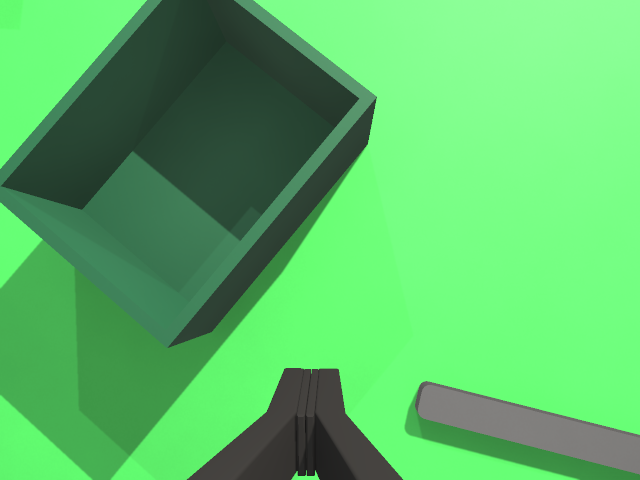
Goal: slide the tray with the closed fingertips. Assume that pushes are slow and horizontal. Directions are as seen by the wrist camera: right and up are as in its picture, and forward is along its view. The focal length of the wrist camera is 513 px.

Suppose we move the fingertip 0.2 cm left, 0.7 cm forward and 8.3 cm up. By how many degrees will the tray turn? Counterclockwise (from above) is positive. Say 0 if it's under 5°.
21

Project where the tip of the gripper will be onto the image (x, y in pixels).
(306, 157)

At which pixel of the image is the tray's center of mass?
(205, 166)

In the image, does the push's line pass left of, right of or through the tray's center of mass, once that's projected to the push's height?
Right of it

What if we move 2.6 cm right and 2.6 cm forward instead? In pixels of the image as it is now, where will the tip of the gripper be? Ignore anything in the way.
(378, 374)
